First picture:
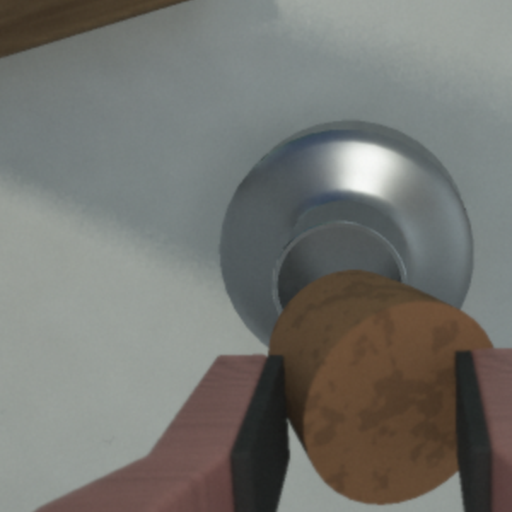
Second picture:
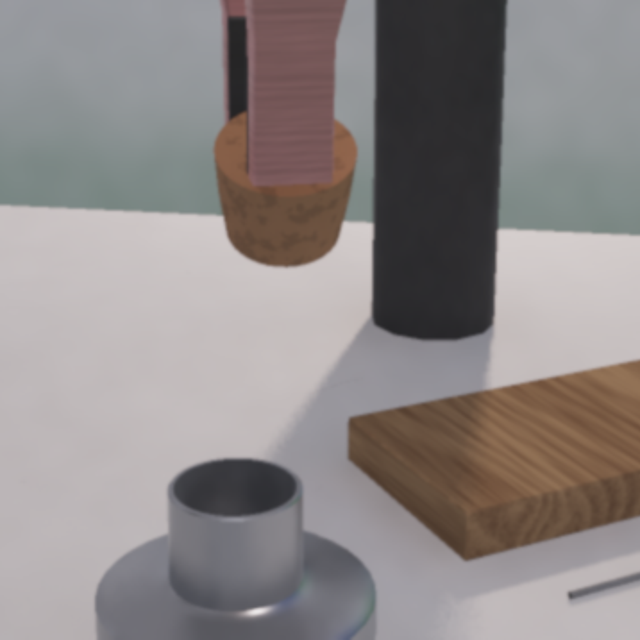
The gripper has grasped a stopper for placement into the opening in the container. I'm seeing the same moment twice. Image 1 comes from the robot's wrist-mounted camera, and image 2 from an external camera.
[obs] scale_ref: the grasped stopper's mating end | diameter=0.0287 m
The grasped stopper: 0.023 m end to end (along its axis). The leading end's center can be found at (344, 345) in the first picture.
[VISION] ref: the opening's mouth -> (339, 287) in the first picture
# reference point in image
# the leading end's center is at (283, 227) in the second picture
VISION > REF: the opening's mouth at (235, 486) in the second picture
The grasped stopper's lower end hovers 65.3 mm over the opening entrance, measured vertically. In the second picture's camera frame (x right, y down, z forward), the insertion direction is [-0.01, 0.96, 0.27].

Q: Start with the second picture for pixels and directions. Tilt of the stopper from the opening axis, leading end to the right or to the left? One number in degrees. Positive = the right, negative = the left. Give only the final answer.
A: -1
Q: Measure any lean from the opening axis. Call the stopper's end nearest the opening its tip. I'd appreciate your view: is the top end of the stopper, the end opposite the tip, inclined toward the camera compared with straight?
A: Yes
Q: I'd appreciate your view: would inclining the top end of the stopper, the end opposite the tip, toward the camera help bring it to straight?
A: No
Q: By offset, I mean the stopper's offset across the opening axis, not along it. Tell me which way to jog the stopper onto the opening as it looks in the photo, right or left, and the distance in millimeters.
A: Left, 11.3 millimeters
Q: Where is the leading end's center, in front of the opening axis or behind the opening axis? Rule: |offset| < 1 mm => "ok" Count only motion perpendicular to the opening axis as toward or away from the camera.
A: In front
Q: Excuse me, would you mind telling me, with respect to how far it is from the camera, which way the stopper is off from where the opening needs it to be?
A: Too near the camera
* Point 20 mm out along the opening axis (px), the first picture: (333, 315)
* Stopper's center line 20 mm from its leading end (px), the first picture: (398, 397)
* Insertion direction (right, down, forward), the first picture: [0.01, -0.23, 0.97]
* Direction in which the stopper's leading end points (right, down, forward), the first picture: [-0.43, -0.24, 0.87]
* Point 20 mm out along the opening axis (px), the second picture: (234, 408)
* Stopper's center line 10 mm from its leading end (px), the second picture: (284, 193)
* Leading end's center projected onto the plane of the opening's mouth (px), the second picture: (283, 493)
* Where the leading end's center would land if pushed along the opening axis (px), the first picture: (361, 243)
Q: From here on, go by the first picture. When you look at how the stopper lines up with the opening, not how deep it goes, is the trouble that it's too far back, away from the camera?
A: No
